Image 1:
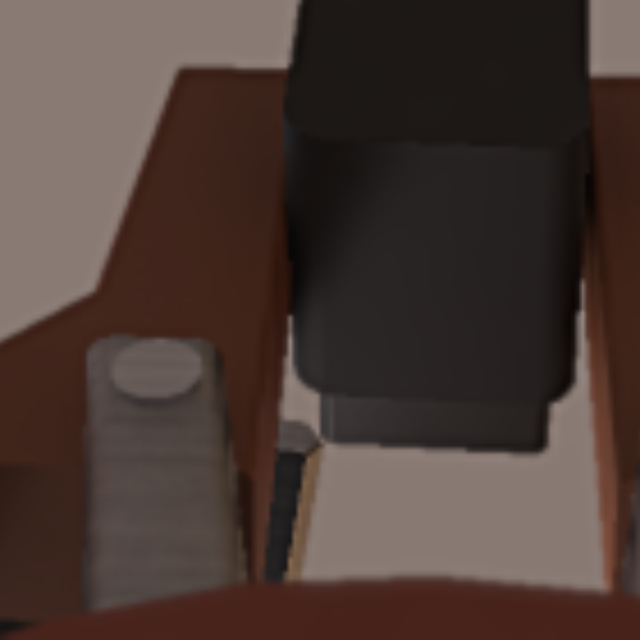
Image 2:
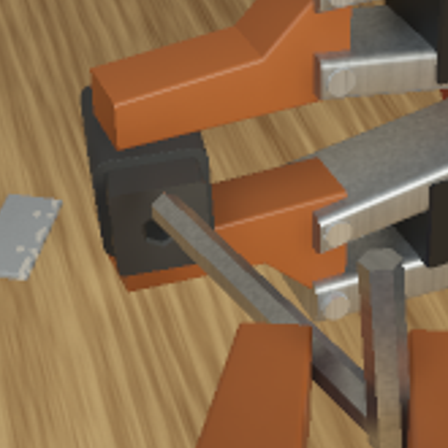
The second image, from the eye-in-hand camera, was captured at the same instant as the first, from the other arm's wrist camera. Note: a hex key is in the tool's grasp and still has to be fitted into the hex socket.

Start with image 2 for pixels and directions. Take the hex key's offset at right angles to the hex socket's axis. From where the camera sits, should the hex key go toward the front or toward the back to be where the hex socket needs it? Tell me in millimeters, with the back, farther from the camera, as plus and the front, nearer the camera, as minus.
+9.7 mm

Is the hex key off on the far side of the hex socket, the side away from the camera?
No

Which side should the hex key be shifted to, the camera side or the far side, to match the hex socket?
The far side, 9.7 mm.

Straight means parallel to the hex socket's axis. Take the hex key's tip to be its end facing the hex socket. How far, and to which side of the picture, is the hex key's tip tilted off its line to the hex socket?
17.5° to the left

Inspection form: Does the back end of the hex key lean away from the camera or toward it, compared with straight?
The back end leans 6.7° toward the camera.
